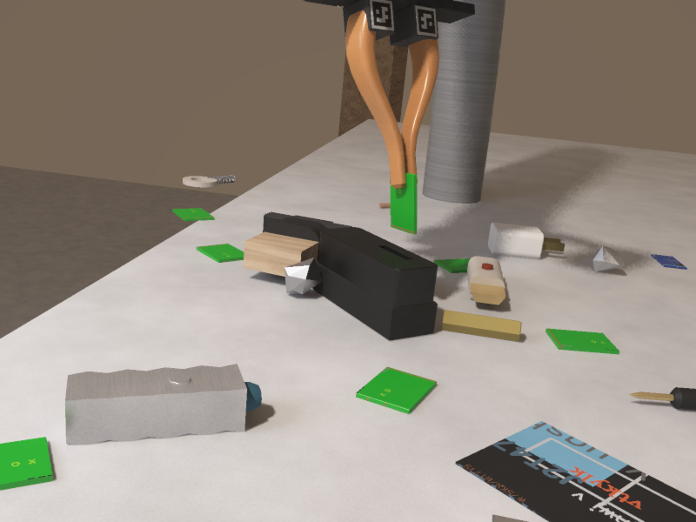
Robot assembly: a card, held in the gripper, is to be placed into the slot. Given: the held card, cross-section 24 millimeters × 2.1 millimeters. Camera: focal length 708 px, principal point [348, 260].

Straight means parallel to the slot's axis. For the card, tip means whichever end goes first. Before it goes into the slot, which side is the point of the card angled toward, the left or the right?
It's angled toward the right.

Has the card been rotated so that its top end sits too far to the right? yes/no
no

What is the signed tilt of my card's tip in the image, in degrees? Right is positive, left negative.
7°

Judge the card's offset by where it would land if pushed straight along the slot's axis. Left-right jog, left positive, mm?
3 mm

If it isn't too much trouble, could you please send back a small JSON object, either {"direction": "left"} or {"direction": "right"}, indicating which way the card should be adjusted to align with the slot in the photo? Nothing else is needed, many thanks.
{"direction": "left"}

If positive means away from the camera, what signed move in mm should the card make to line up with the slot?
-17 mm

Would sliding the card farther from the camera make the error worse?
Yes
